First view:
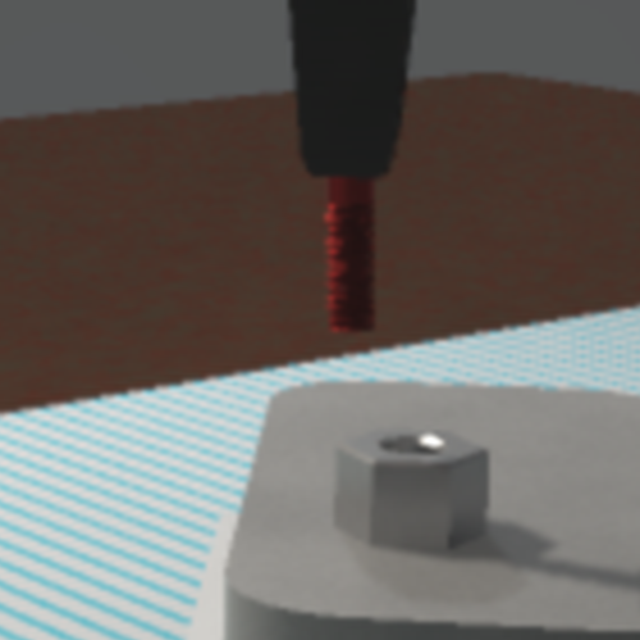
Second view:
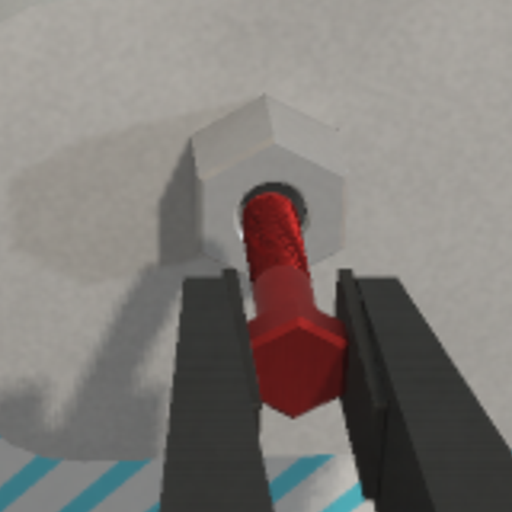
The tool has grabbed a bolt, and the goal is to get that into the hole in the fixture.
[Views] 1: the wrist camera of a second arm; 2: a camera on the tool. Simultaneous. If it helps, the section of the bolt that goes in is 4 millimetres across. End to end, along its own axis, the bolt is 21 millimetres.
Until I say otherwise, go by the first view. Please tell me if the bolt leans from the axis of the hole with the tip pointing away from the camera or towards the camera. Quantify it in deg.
1.2 degrees away

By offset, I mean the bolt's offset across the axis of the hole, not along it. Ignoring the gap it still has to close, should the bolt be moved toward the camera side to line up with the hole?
No

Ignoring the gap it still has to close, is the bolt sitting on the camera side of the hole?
Yes

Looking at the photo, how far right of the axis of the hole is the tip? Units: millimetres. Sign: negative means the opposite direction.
-5.3

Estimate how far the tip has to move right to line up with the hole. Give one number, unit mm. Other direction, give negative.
5.3
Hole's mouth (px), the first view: [412, 445]
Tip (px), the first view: [351, 327]
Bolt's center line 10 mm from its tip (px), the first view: [351, 210]
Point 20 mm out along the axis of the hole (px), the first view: [419, 211]
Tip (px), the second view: [269, 217]
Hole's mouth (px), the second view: [272, 215]
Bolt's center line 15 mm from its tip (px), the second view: [288, 322]
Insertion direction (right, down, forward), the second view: [0.00, -0.50, 0.86]
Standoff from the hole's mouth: 10.2 mm
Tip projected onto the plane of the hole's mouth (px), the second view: [255, 151]
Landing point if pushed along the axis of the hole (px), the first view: [348, 446]

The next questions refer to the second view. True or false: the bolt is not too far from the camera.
True

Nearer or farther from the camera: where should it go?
farther
